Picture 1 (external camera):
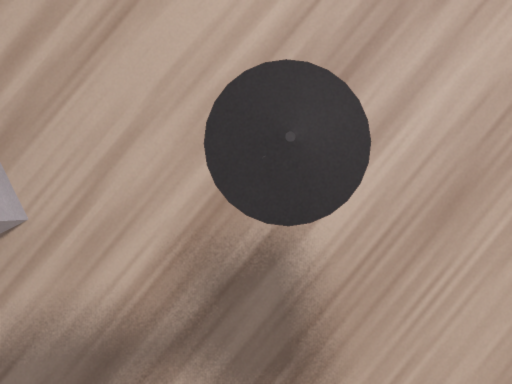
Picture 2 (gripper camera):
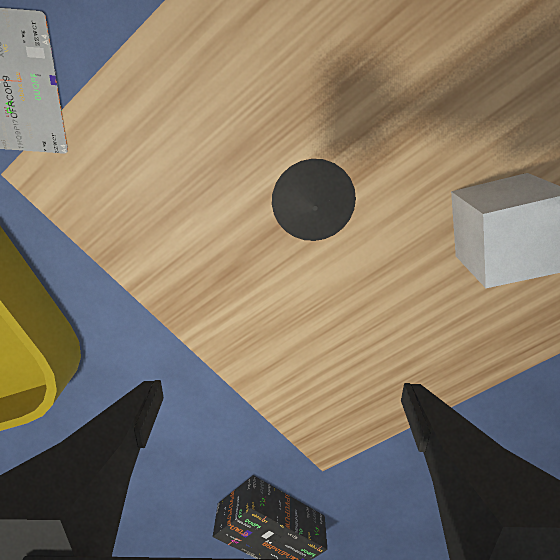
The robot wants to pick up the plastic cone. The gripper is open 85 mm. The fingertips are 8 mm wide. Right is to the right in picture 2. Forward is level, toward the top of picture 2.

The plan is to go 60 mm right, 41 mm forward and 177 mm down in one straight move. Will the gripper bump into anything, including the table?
No
